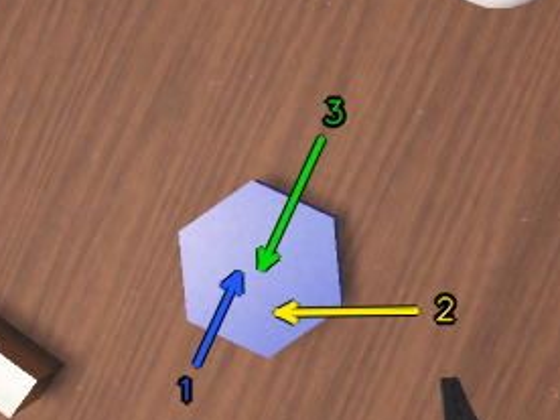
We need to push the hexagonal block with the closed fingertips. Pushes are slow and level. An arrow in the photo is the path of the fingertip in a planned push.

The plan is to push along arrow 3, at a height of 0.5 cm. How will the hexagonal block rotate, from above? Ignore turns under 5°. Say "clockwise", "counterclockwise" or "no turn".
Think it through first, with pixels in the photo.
The push goes from (321, 139) to (262, 267).
In the photo, it goes mostly down.
The center of mass is at (263, 267).
The push's line passes through the center of mass.
Pushing down, through the center of mass, slides it with almost no turn.
Answer: no turn
